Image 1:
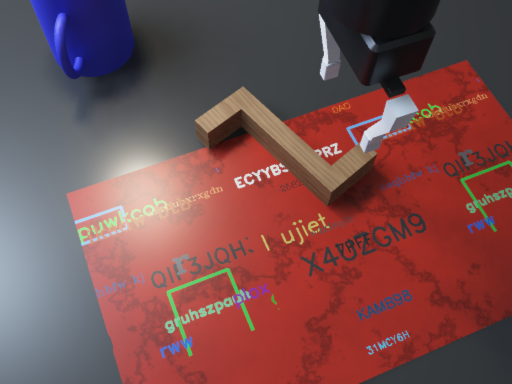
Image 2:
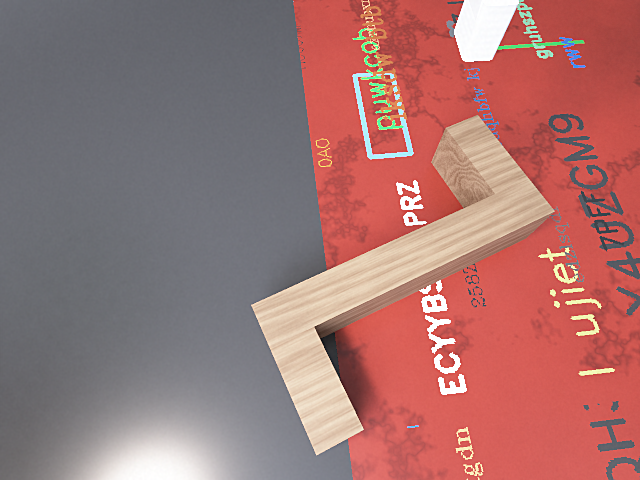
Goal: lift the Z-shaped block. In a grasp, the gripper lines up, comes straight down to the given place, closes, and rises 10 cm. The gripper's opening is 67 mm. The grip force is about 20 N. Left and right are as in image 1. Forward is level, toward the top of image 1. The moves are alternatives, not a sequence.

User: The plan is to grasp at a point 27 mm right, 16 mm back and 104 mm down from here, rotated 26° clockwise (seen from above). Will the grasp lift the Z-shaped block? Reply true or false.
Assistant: false

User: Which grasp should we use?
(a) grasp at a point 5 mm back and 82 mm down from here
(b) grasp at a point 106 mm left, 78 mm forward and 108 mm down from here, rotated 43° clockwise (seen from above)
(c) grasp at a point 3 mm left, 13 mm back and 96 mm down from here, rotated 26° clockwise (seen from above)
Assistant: (c)

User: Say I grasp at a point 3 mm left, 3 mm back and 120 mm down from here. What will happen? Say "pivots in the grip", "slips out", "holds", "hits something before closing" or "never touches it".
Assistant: hits something before closing
